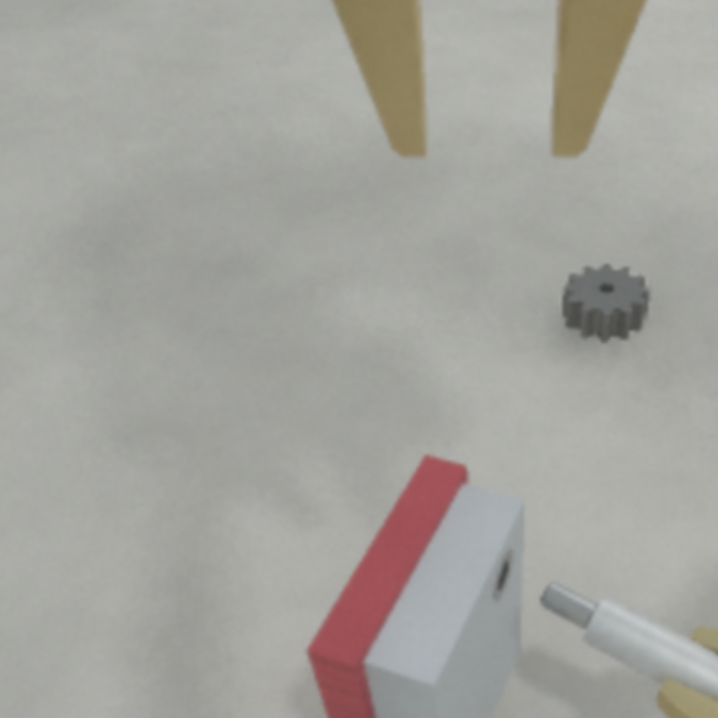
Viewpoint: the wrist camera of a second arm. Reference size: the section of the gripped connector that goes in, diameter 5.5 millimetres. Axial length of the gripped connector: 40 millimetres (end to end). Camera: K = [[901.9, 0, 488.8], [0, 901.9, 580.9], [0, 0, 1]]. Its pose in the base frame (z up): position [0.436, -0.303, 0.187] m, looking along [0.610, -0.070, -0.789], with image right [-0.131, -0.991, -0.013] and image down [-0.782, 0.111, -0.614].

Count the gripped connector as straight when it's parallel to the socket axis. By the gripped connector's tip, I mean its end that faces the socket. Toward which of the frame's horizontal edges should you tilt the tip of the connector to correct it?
Toward the bottom edge
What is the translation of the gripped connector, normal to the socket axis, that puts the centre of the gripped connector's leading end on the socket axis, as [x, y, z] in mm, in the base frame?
[-1.2, 0.6, 3.2]
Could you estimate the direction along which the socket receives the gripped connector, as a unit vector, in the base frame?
[0.48, 0.88, 0.00]
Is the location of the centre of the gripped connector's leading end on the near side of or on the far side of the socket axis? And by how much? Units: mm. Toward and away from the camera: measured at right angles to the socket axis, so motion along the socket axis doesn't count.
Can't tell exactly from this view: probably between 6.0 mm to the near side and 6.0 mm to the far side. A closer look or another angle would help.
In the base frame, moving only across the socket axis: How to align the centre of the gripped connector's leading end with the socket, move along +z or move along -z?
+z
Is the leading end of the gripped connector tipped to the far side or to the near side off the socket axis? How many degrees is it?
Far side, 2.5 deg
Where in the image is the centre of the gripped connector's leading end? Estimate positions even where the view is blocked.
(545, 592)
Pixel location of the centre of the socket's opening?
(503, 575)
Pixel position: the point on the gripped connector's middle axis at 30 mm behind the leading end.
(685, 667)
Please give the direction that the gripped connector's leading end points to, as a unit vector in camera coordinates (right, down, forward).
[-0.85, -0.46, 0.27]
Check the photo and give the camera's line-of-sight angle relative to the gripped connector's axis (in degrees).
78.1 deg
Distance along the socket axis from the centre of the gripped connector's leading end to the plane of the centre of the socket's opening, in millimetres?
8.2 mm
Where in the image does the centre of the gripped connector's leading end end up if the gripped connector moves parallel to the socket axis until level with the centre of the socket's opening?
(505, 580)
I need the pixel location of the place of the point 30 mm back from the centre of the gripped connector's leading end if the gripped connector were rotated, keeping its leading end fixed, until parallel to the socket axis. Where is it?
(698, 637)
